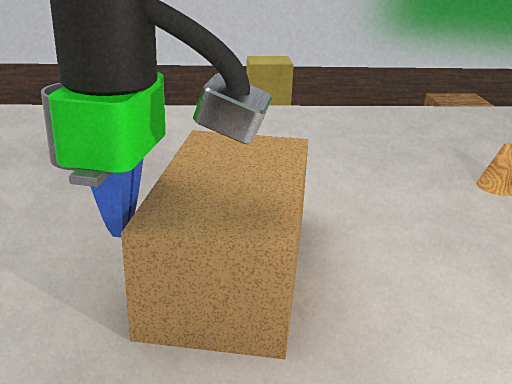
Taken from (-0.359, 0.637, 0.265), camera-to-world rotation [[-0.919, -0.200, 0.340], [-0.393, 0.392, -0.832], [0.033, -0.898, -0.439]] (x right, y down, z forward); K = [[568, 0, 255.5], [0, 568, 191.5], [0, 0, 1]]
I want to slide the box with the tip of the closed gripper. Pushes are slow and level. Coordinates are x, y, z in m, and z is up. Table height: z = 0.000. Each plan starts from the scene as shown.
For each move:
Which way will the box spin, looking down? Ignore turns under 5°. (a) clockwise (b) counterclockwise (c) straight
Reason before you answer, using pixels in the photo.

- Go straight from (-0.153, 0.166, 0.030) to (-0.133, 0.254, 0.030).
Center of mass: (231, 226)
Path: (244, 176) to (182, 209)
Looking along the push, its line passes 0.065 m right of the center of mass.
Pushing on the right turns it counterclockwise.
Answer: b

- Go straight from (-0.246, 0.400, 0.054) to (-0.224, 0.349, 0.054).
Center of mass: (231, 226)
Path: (225, 318) to (229, 265)
Looking along the push, its line passes 0.001 m right of the center of mass.
That leaves almost no lever to turn it.
Answer: c

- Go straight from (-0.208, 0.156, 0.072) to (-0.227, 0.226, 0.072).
Center of mass: (231, 226)
Path: (302, 143) to (297, 174)
Looking along the push, its line passes 0.048 m left of the center of mass.
Pushing on the left turns it clockwise.
Answer: a

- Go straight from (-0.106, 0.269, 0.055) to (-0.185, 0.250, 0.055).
Center of mass: (231, 226)
Path: (144, 184) to (238, 194)
Looking along the push, its line passes 0.033 m left of the center of mass.
Pushing on the left turns it clockwise.
Answer: a
